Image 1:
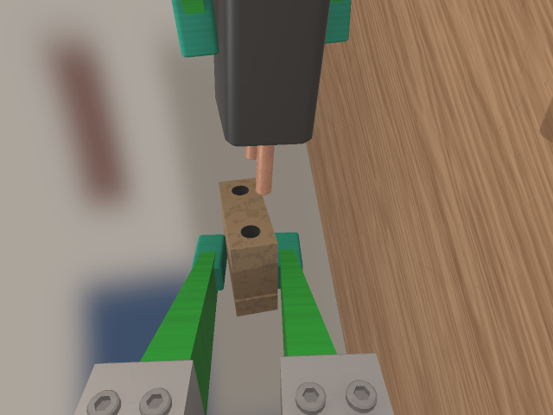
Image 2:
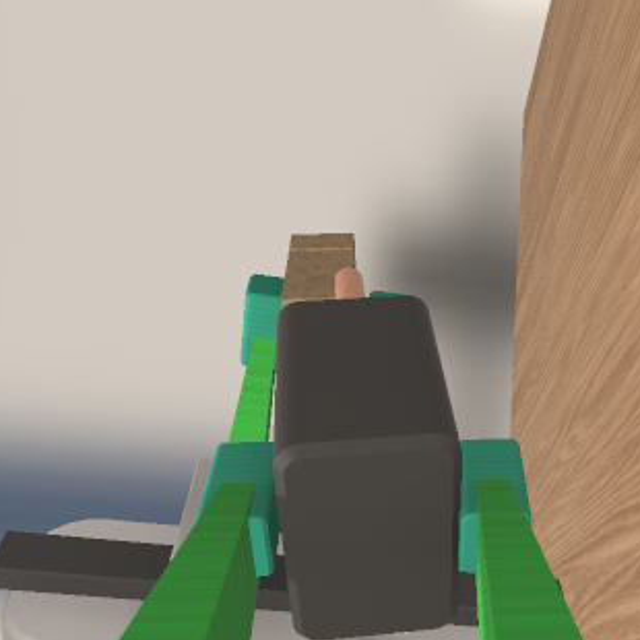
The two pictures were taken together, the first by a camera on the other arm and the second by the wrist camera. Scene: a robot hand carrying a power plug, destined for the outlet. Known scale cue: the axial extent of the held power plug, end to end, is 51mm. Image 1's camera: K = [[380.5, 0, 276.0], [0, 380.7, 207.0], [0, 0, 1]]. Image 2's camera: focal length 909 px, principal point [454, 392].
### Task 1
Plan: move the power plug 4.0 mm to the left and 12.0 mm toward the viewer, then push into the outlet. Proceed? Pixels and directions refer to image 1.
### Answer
Not yet. Tilt the power plug's rear end 4° to the left, pivoting on its tip. Then make that move, and push it straight in.
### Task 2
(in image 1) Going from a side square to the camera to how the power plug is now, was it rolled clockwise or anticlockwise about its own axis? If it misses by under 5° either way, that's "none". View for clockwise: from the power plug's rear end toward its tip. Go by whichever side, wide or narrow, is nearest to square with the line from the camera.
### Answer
Anticlockwise
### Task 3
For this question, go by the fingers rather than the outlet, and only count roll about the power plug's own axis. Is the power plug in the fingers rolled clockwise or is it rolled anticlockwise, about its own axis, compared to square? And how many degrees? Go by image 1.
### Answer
0°
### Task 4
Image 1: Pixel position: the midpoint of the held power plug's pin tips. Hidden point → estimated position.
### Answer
[257, 173]
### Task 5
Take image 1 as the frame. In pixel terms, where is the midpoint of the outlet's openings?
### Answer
[245, 209]
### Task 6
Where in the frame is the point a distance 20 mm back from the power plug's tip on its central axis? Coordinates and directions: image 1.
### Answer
[260, 108]
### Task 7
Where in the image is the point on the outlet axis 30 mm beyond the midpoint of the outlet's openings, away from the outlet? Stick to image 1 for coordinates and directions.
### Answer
[238, 103]
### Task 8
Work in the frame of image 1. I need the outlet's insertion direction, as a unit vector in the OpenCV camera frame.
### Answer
[0.00, 0.80, 0.60]
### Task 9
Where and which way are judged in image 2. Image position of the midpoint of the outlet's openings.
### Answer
[323, 376]
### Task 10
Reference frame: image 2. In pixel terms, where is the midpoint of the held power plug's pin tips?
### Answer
[351, 330]
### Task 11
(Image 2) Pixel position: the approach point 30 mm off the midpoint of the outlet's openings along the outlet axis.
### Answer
[315, 488]
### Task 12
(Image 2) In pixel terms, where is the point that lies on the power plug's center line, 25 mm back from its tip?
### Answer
[360, 421]
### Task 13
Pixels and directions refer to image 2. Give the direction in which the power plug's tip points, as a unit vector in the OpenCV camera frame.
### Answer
[-0.14, -0.57, 0.81]
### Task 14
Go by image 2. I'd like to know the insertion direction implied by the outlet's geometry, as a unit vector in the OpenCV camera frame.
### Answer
[-0.08, -0.56, 0.82]
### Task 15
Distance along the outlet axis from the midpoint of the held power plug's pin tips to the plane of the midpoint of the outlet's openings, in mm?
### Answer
3.9 mm
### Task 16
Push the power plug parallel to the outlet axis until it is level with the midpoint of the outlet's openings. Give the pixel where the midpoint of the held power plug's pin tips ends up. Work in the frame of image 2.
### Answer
[352, 318]
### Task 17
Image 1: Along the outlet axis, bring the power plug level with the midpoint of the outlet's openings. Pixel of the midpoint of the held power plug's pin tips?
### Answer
[257, 184]
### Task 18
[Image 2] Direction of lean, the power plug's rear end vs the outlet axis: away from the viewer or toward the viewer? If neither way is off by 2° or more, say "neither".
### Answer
neither
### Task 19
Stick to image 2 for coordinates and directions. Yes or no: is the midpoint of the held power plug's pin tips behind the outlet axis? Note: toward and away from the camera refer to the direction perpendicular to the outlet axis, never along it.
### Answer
No
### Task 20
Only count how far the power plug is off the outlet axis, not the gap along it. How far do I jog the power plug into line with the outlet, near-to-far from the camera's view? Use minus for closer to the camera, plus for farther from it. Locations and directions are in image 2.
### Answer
+11.9 mm
